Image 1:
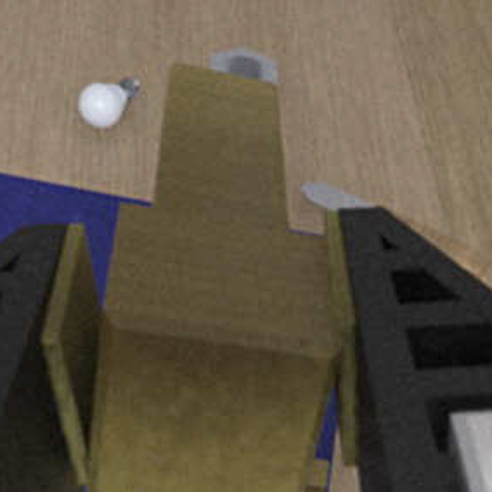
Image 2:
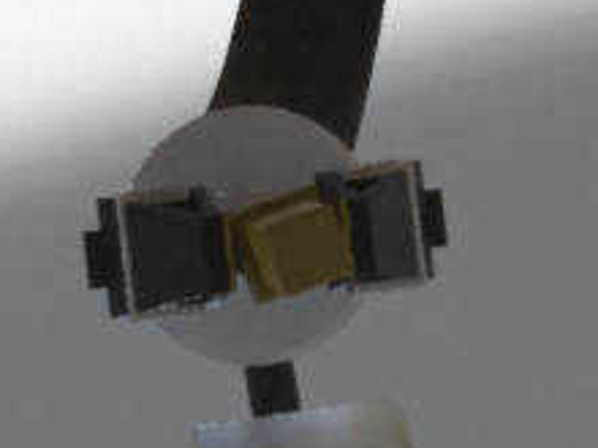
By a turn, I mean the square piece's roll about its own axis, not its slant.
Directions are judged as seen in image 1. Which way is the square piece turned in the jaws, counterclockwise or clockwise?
clockwise
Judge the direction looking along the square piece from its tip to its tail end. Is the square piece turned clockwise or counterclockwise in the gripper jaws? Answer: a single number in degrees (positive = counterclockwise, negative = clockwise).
14
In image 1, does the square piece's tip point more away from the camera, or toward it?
away
